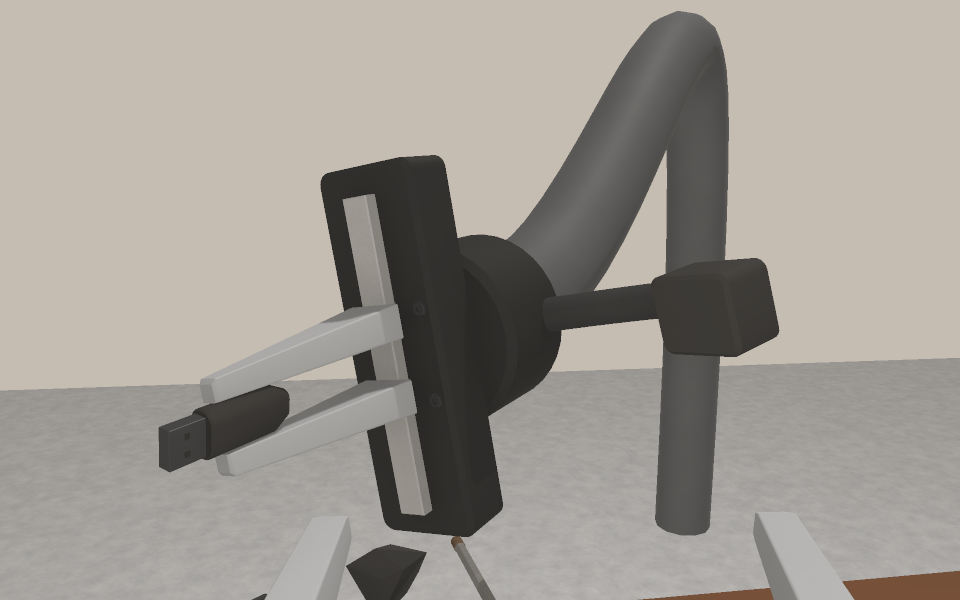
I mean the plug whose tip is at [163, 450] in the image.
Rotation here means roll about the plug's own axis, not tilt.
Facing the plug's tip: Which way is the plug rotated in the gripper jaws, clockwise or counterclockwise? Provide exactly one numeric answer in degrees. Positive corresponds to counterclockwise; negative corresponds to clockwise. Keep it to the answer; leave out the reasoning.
-18
